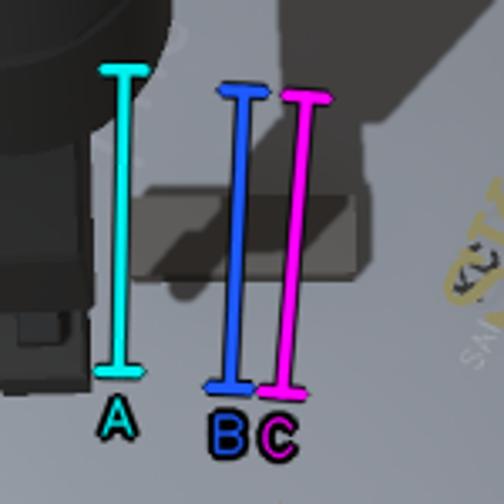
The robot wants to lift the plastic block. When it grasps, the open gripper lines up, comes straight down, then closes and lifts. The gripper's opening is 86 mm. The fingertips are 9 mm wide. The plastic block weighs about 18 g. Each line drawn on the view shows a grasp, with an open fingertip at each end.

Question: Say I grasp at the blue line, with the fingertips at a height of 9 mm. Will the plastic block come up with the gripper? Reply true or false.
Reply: true
